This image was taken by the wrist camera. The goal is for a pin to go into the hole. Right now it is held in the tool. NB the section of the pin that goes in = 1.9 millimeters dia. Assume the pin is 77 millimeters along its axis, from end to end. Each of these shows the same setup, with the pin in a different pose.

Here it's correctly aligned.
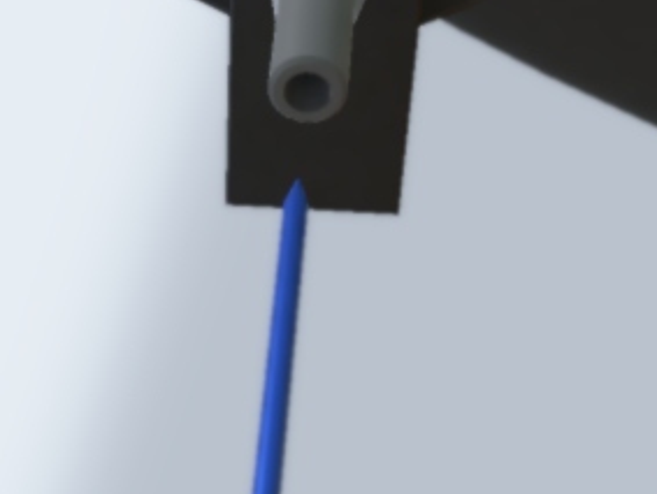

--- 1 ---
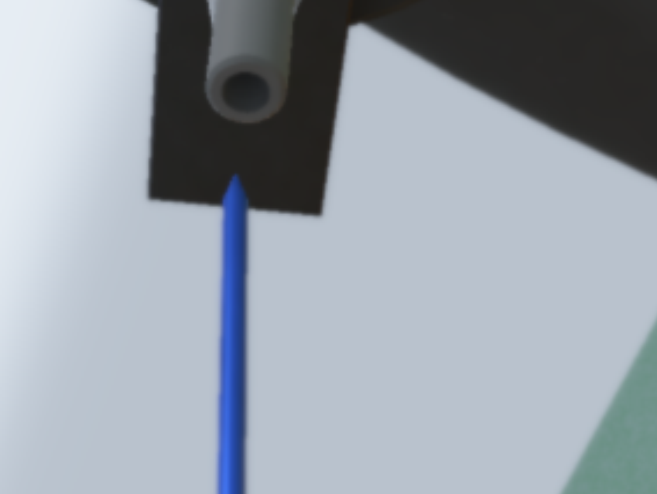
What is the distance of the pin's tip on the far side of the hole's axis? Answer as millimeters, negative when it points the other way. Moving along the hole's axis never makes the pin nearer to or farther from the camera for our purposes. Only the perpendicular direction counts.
2
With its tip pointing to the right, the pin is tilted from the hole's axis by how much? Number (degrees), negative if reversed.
-4
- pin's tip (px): (235, 176)
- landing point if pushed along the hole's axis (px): (243, 109)
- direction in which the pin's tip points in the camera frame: [0.03, -0.83, 0.56]

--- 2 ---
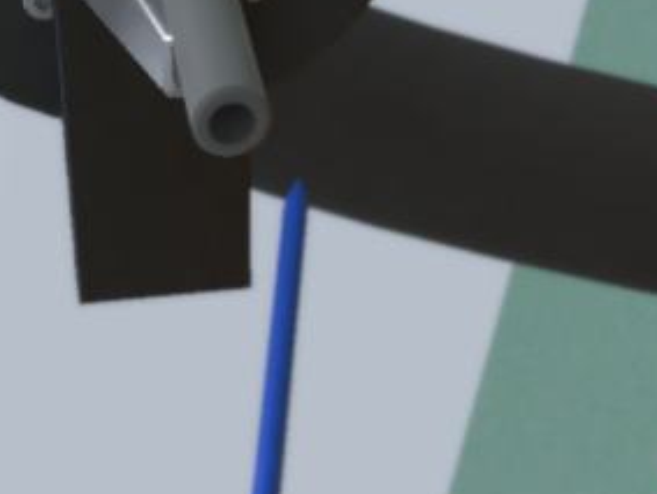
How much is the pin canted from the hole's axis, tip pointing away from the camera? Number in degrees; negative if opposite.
-2
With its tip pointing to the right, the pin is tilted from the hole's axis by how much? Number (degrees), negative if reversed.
14
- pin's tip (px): (298, 180)
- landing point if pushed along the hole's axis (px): (280, 117)
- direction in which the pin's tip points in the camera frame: [0.11, -0.82, 0.56]

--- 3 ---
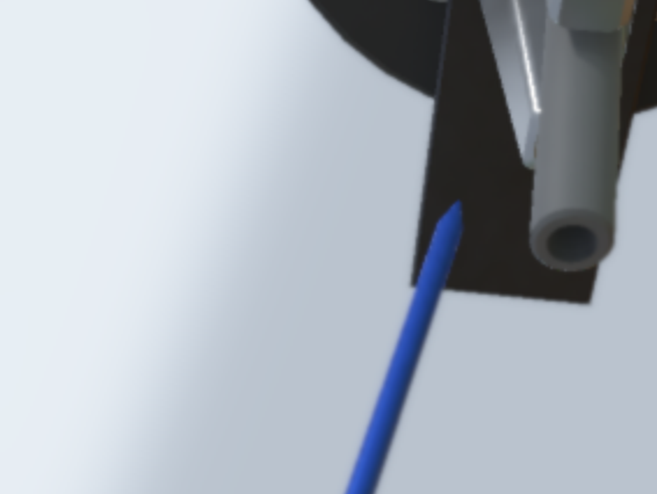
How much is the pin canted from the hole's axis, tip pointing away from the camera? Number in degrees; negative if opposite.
2
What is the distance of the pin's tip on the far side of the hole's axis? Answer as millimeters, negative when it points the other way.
-4
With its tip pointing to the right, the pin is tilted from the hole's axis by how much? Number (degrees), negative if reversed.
8
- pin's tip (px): (458, 202)
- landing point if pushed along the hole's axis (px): (458, 200)
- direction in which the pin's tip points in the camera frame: [0.31, -0.79, 0.53]

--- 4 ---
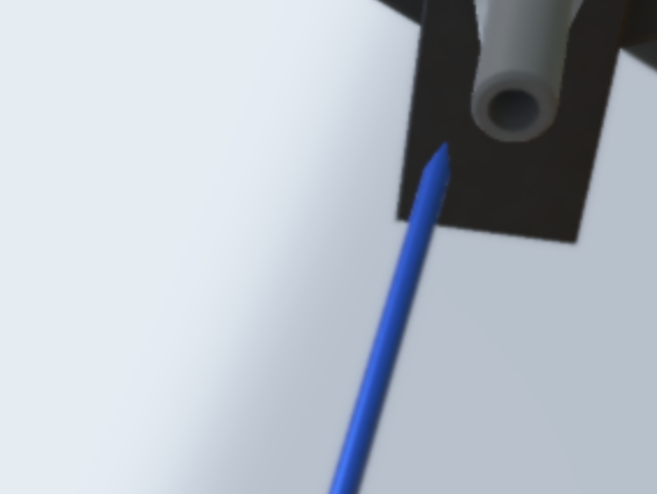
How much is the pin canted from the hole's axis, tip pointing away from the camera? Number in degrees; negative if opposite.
-6
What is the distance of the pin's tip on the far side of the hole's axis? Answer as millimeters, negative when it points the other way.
-1
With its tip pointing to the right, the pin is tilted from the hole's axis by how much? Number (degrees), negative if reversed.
4
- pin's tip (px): (445, 144)
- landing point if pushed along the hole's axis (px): (456, 91)
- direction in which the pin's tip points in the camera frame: [0.28, -0.84, 0.45]

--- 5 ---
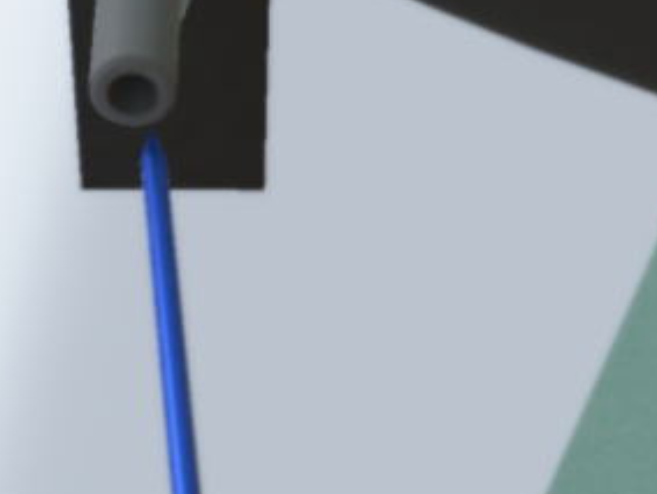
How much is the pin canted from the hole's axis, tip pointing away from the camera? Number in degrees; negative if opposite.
-2
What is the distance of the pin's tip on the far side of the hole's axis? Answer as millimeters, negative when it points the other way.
3
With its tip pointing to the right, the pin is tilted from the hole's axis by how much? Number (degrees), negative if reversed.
-6
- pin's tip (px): (151, 132)
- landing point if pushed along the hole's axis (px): (151, 130)
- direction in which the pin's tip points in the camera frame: [-0.08, -0.87, 0.49]

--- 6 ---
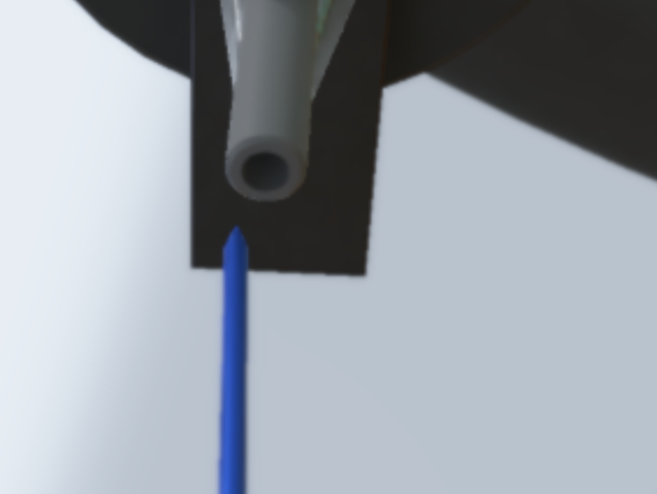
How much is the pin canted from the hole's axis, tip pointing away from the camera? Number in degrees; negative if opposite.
4
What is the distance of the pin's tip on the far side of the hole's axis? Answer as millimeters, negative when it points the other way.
3
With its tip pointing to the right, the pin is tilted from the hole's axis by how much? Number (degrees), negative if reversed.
-3
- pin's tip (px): (236, 227)
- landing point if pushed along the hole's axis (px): (239, 202)
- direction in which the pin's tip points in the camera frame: [0.04, -0.77, 0.63]

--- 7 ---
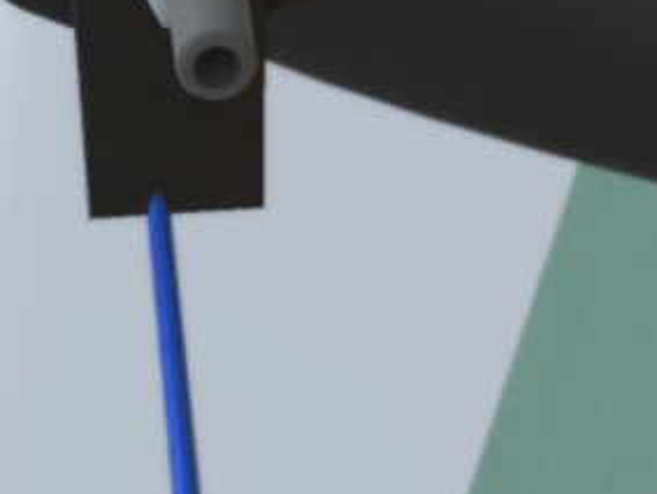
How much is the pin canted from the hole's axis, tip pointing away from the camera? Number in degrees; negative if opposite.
0
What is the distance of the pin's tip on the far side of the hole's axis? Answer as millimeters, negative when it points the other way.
4
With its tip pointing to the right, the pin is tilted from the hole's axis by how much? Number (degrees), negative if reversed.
0
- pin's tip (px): (156, 193)
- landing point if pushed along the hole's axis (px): (149, 124)
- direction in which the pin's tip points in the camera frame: [-0.07, -0.81, 0.58]
